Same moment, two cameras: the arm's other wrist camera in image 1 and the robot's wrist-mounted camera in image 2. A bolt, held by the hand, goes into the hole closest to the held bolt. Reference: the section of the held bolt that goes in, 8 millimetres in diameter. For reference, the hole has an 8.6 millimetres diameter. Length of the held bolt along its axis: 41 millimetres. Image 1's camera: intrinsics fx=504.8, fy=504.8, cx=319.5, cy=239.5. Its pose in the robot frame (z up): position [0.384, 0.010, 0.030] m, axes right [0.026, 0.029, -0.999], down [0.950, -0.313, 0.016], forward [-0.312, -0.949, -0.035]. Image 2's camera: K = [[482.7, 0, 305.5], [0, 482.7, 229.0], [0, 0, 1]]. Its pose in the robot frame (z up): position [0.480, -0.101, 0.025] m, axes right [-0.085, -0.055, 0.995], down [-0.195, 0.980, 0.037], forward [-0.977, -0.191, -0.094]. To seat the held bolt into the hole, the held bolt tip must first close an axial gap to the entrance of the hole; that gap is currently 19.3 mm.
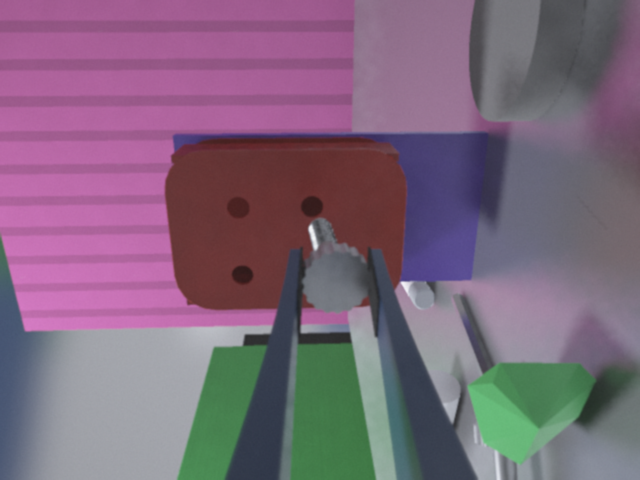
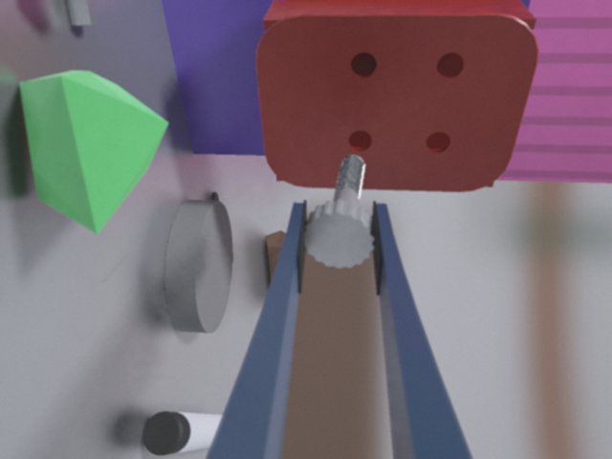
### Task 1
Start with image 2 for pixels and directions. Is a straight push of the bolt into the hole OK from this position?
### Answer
No. Tilt the bolt's rear end 4.3 degrees to the right, pivoting on its tip. Shift the bolt 2.2 mm to the right and 1.8 mm away from the viewer. Then push it straight in.
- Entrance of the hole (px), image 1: (312, 206)
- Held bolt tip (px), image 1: (320, 228)
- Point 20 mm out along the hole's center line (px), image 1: (313, 224)
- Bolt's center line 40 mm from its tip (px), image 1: (336, 281)
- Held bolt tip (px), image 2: (352, 164)
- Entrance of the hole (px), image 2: (360, 140)
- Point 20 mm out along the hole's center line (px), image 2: (359, 170)
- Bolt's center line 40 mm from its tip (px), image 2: (338, 239)
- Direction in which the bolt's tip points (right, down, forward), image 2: [0.17, -0.61, 0.78]
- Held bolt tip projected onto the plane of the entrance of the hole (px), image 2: (354, 136)
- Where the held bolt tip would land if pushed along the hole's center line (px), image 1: (318, 211)
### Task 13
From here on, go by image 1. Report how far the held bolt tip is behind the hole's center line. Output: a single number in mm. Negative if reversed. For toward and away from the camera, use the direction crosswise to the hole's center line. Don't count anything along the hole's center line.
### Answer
2.0
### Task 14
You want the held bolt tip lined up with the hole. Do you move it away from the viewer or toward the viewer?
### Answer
Toward
